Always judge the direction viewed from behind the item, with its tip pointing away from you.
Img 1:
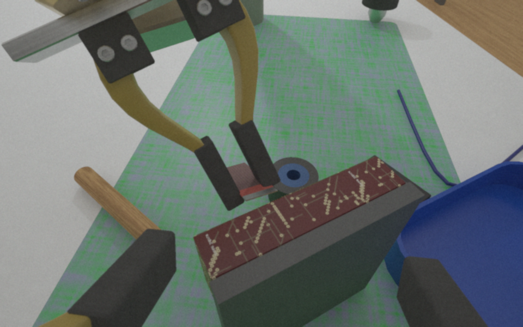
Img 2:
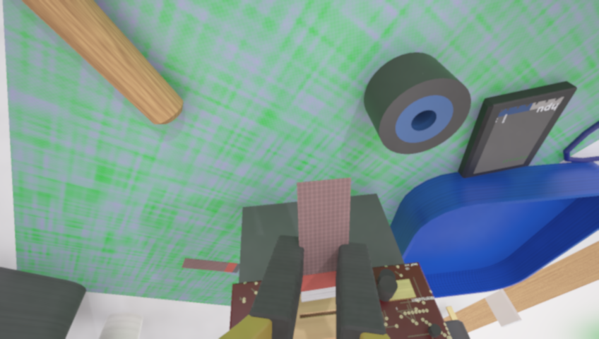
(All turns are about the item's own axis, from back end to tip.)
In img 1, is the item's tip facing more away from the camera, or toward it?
Toward
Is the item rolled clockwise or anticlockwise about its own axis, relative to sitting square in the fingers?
Anticlockwise
